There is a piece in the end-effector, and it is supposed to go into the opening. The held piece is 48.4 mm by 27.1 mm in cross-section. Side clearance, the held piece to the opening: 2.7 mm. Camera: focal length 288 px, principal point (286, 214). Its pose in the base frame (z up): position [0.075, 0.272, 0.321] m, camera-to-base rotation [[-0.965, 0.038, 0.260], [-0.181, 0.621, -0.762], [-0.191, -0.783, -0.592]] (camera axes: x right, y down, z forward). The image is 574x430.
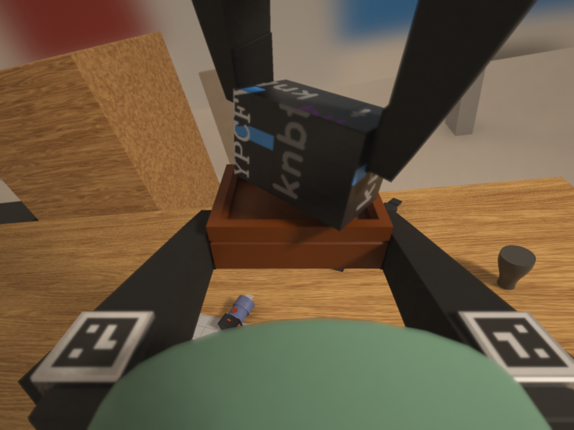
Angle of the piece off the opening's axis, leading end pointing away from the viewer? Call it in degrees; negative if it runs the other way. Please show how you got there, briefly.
Leading end at (303, 186)
30 mm back along its center line: (316, 107)
If it were straight, that would be at (307, 108)
The difference has a component of 1.5 px away from the viewer
At about 1.06 px/mm, that's 1.5 / 1.06 = 1.4 mm
Its back end leans asin(1.4 / 30) = 3° that way, so its leading end points toward the viewer
Answer: -3
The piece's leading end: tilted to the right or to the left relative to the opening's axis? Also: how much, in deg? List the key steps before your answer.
Leading end at (303, 186)
30 mm back along its center line: (316, 107)
If it were straight, that would be at (307, 108)
The difference has a component of 8.8 px to the right
At about 3.11 px/mm, that's 8.8 / 3.11 = 2.8 mm
Its back end leans asin(2.8 / 30) = 5° that way, so its leading end points to the left
Answer: 5° left
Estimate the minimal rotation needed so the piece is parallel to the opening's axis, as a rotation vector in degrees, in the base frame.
[-3, 5, -1]
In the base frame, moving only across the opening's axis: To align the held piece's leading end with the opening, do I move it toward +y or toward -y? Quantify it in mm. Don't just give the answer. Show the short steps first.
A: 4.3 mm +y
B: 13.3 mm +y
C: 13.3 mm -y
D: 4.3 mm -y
Move to the right ≈ -2.3 mm, along [-0.97, -0.12, -0.19]
Move away from the viewer ≈ 4.6 mm, along [0.12, -0.99, 0.02]
y: -2.3 × -0.12 + 4.6 × -0.99 = -4.3 mm
Answer: D
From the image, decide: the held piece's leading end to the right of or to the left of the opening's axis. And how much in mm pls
2.3 mm right
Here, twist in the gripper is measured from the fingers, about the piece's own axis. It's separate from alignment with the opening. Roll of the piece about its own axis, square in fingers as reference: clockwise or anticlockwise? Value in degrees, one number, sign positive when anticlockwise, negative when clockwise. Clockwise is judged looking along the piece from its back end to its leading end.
-1
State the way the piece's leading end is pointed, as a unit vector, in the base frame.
[0.28, 0.06, -0.96]
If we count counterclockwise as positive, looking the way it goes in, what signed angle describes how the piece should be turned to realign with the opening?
39°
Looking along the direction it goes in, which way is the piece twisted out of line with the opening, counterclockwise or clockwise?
It's twisted 39° clockwise out of line.
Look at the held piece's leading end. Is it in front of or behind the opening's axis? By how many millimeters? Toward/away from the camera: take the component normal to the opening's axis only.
4.6 mm in front
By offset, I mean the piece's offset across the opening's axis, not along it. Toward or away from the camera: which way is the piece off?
Toward the camera
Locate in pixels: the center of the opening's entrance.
(297, 190)
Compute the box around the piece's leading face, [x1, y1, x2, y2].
[234, 155, 376, 232]
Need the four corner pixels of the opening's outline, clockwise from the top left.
(237, 170), (356, 170), (372, 216), (225, 216)
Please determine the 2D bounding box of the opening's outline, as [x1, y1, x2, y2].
[225, 170, 372, 216]
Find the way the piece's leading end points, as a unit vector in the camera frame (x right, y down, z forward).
[-0.10, 0.80, 0.60]
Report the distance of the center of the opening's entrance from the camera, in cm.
11.8 cm
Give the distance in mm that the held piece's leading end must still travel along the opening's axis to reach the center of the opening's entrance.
5.1 mm
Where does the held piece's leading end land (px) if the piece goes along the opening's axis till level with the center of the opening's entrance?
(303, 197)
